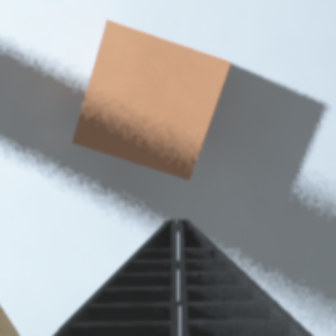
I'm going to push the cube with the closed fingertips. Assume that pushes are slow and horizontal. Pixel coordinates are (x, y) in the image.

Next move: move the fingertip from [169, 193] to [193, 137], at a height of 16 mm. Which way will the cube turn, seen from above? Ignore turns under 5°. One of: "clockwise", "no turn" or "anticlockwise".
anticlockwise
